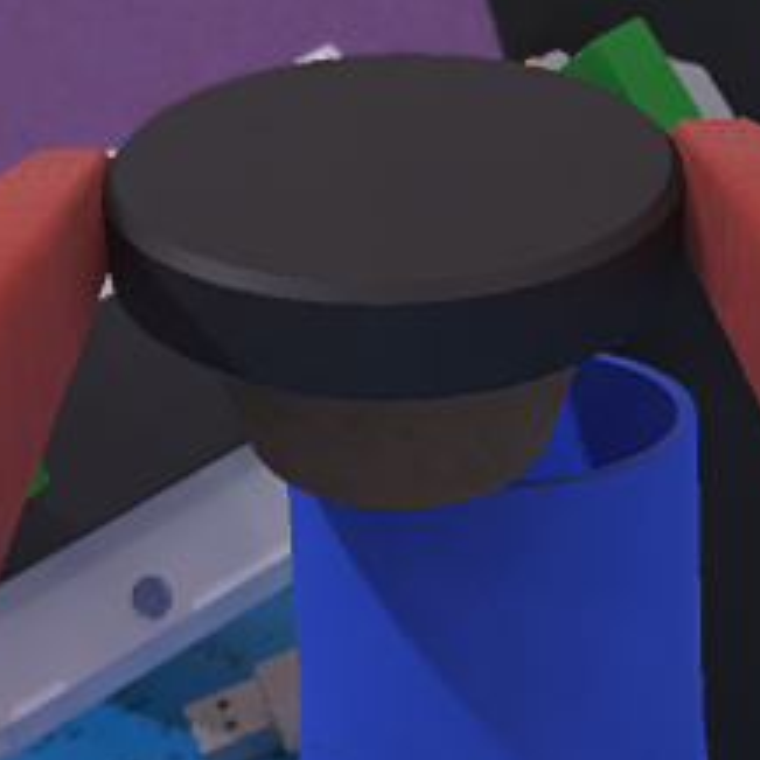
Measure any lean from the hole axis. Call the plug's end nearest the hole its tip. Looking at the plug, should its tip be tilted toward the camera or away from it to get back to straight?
toward
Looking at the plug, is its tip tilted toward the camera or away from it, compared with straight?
away
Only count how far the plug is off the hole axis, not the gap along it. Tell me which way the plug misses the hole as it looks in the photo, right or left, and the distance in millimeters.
Left, 7.2 millimeters
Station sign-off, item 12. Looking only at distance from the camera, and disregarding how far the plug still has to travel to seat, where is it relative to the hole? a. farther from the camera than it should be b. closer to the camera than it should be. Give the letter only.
b
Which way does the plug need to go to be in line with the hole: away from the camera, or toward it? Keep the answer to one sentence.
It needs to go away from the camera.
